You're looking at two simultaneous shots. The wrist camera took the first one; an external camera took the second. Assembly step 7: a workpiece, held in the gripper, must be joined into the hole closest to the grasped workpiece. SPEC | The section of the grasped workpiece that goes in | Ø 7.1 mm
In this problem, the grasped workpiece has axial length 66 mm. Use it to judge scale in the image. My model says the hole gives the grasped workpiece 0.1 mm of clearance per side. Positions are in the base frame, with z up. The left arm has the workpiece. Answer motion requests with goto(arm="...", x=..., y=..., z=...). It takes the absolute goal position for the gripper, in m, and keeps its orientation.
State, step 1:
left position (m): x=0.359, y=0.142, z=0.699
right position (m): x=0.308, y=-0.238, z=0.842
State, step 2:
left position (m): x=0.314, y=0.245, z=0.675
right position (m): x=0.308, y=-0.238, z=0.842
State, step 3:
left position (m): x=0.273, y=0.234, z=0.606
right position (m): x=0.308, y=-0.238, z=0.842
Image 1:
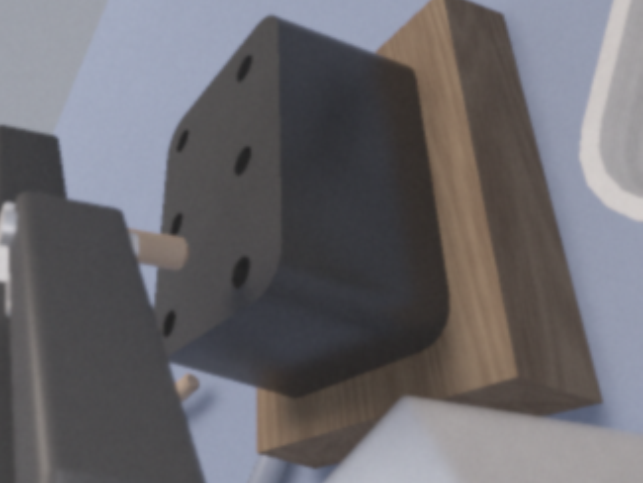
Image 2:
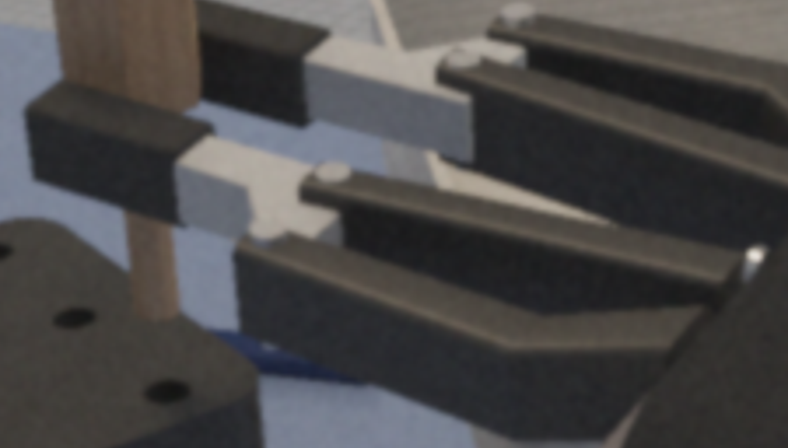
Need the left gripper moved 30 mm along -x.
goto(arm="left", x=0.243, y=0.234, z=0.606)
